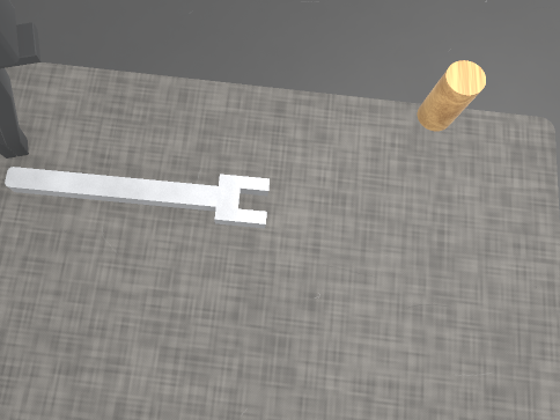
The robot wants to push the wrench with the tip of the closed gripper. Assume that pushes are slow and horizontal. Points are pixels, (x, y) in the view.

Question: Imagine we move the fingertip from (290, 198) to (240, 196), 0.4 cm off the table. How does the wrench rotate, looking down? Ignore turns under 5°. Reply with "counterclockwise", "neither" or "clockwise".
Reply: neither
